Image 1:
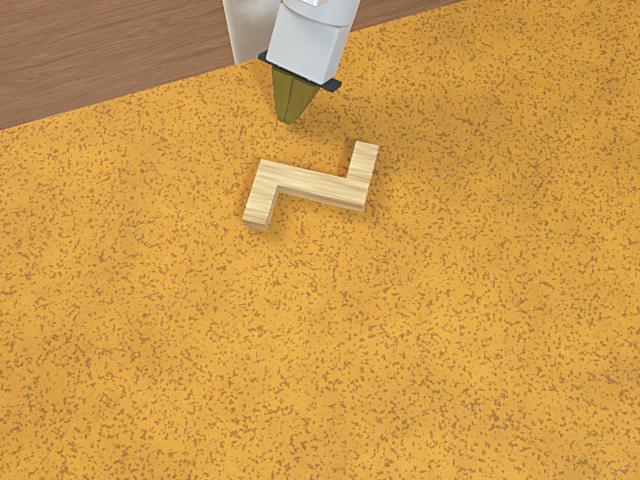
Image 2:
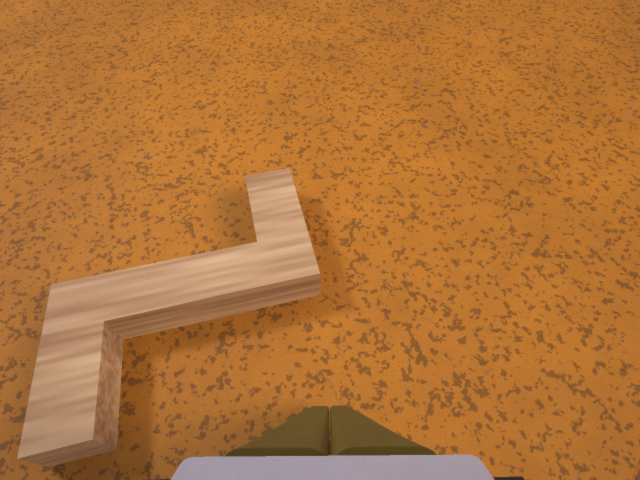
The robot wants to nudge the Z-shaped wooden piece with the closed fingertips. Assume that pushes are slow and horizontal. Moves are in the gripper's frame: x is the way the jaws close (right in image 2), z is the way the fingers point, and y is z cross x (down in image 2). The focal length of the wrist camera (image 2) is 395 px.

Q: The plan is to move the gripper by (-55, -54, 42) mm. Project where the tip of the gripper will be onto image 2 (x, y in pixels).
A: (211, 262)

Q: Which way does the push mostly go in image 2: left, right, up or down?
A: up

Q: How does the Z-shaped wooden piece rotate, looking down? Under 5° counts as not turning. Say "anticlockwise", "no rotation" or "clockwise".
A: anticlockwise

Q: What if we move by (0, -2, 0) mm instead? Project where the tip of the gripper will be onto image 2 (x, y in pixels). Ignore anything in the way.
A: (329, 408)

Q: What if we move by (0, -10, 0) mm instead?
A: (329, 387)
